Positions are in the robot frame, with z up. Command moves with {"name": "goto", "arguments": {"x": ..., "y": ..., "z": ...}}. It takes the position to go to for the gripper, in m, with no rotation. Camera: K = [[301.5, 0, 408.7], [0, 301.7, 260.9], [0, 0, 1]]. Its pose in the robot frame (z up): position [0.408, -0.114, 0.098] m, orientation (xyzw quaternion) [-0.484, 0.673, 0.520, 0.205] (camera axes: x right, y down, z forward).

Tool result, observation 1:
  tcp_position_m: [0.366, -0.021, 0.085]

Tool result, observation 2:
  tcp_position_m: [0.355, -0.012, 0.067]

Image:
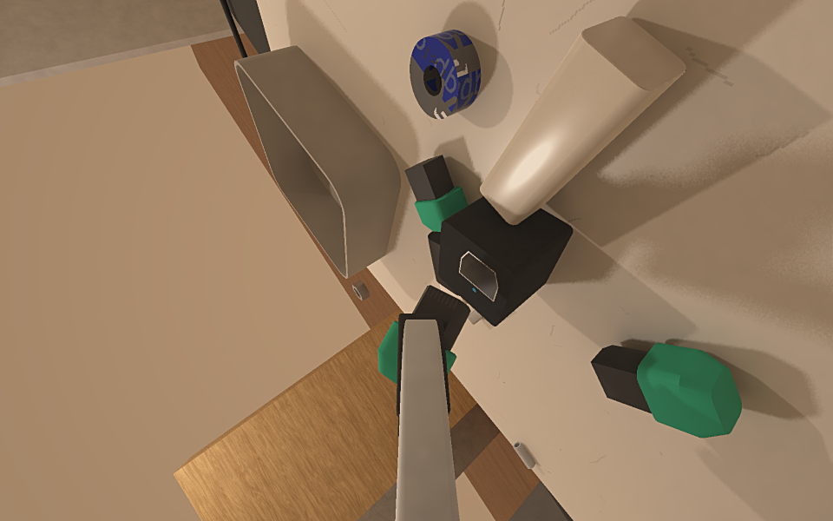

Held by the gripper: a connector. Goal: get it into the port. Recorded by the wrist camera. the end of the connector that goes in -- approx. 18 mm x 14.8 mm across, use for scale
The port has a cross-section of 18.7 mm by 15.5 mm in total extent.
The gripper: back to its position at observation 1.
{"name": "goto", "arguments": {"x": 0.366, "y": -0.021, "z": 0.085}}
